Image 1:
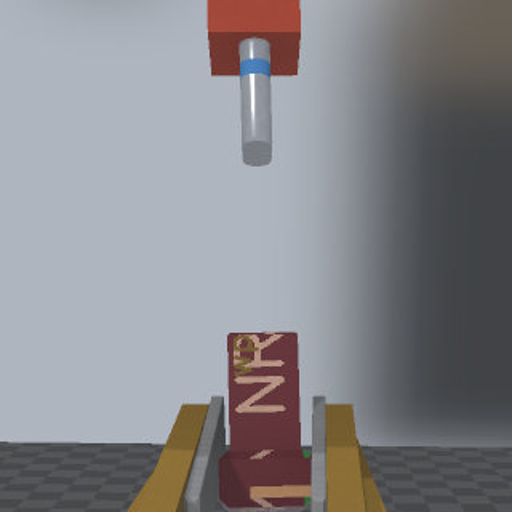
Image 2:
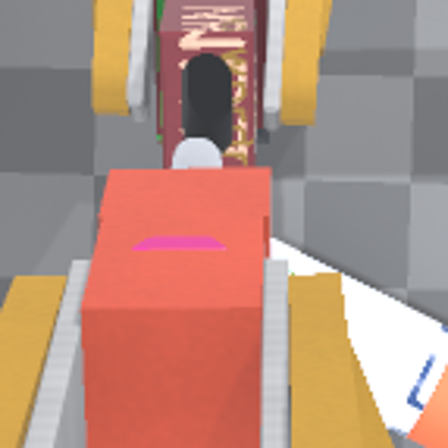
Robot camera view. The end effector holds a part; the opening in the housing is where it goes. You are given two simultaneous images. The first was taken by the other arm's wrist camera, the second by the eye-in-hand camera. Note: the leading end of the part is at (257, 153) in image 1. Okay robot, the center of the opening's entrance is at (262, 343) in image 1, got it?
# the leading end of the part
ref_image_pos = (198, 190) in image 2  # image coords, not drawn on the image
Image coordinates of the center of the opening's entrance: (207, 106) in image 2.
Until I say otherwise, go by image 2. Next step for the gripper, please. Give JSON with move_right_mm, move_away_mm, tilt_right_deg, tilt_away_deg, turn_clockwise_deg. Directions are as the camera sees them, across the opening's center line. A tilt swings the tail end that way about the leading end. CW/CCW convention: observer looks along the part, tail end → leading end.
{"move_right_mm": 0.0, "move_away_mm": 0.0, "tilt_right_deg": 0, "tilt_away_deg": 0, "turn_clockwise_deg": 0}
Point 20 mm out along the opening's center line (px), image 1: (258, 209)
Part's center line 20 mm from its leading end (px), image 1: (253, 25)
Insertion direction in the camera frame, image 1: [0.03, 0.99, -0.12]
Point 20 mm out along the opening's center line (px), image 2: (201, 163)
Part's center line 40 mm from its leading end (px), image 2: (179, 357)
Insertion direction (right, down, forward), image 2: [0.01, -0.36, 0.93]
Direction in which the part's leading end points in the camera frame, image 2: [0.01, -0.36, 0.93]
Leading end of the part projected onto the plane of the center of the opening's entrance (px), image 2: (207, 106)
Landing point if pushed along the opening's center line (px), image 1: (262, 343)
